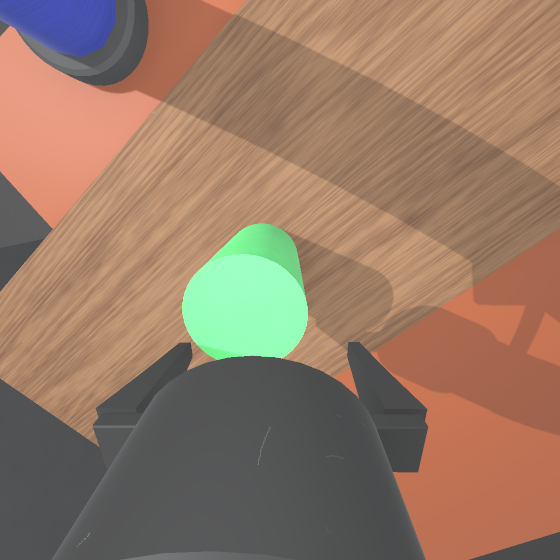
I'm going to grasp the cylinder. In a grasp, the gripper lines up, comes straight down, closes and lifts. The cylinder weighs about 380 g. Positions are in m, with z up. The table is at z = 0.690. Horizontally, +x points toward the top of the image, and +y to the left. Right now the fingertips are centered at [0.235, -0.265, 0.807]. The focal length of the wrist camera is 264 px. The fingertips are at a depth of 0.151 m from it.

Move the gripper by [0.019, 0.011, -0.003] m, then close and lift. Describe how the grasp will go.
It's held firmly, and lifts cleanly.

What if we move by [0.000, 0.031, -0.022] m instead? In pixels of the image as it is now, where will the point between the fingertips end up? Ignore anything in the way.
[223, 328]

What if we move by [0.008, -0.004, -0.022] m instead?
[277, 317]

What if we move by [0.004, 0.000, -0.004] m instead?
[269, 338]

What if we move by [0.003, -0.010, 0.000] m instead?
[286, 345]

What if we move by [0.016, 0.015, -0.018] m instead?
[245, 309]

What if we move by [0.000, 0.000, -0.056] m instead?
[273, 307]

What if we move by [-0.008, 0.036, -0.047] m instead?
[225, 322]
